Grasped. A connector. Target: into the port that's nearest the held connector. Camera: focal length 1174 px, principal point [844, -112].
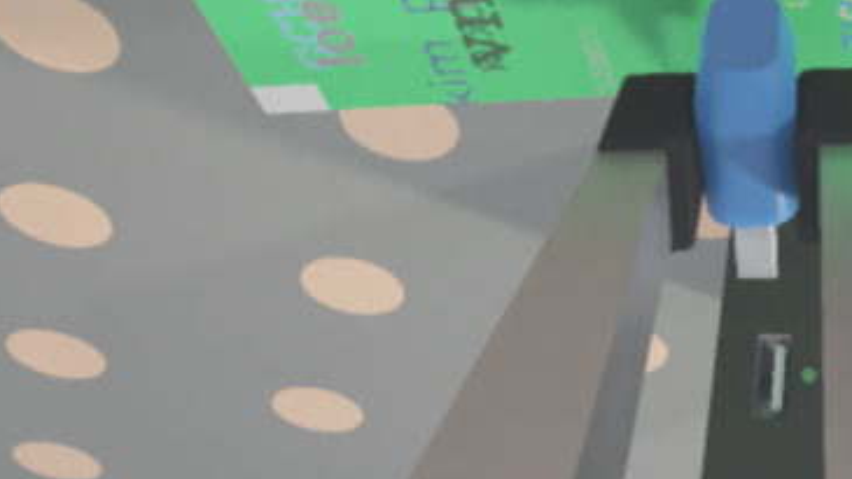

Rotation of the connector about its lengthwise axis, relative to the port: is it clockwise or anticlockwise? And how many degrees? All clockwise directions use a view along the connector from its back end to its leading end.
3° anticlockwise
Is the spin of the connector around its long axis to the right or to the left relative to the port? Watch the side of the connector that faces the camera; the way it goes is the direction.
right
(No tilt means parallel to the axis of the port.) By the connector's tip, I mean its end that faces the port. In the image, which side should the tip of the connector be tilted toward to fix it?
Left
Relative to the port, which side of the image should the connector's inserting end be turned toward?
Left
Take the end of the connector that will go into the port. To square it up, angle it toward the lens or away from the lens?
Away from the lens
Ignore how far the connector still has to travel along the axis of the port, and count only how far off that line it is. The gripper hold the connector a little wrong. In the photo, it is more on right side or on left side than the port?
Left side
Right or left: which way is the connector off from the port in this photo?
It's off to the left.
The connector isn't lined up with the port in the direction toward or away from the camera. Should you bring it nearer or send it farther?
Farther
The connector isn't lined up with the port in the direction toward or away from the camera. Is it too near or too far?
Too near
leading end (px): [758, 236]
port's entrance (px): [772, 374]
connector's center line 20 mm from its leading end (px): [750, 123]
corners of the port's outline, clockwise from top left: [758, 333], [791, 334], [786, 417], [751, 416]
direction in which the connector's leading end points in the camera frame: [0.01, 0.80, 0.59]
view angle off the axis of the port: 28°
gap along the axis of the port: 35.7 mm
